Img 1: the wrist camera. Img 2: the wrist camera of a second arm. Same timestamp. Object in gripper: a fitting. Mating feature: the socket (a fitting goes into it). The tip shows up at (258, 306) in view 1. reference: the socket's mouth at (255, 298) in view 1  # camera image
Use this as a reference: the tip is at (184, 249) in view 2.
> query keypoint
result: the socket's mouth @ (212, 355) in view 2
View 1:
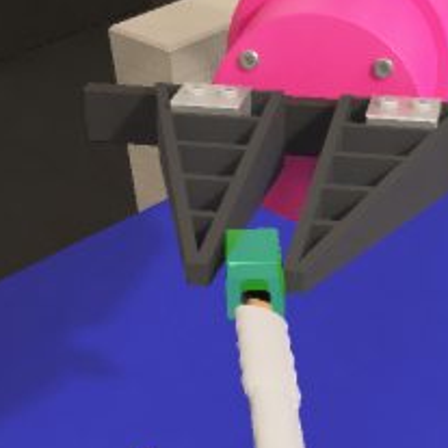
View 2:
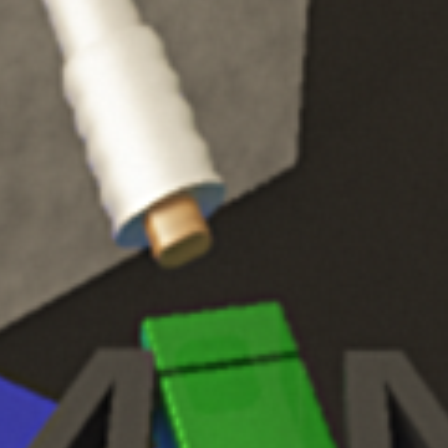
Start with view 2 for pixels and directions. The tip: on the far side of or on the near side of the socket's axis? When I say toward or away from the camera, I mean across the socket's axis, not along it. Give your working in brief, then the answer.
View 2: tip at (184, 249), socket at (212, 355)
View 1: tip at (258, 306), socket at (255, 298)
Let g be the gap along the axis, d the offset away from view 2's camera, and s the offset to the right in view 2
s ≈ 0.6 mm
In view 2 it looks 8.8 mm out along the axis: 0.64 g - 0.77 d = 8.8
In view 1 it looks 1.5 mm out along the axis: 0.45 g + 0.85 d - 0.28 s = 1.5
Solving: g = 9.8 mm, d = -3.2 mm
Final answer: Near side
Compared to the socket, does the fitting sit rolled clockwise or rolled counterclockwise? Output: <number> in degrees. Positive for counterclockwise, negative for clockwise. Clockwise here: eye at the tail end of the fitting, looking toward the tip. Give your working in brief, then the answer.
Across its tip, its midline runs from (158, 262) to (210, 236)
Matched to the socket, that would run from (155, 253) to (212, 245)
So it's rolled about 24° clockwise
Final answer: -24
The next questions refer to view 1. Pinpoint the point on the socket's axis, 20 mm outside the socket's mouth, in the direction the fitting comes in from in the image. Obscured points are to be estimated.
(260, 349)
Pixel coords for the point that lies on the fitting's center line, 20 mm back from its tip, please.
(266, 359)
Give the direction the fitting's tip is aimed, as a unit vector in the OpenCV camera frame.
[-0.14, -0.50, 0.85]
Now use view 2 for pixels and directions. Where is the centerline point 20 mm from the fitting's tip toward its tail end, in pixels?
(134, 121)
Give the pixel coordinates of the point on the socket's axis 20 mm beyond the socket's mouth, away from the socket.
(164, 213)
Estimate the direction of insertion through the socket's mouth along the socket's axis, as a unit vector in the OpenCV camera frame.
[0.24, 0.51, -0.82]
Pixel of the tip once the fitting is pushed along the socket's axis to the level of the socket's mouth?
(209, 321)
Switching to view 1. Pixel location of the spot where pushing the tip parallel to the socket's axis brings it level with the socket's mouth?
(256, 282)
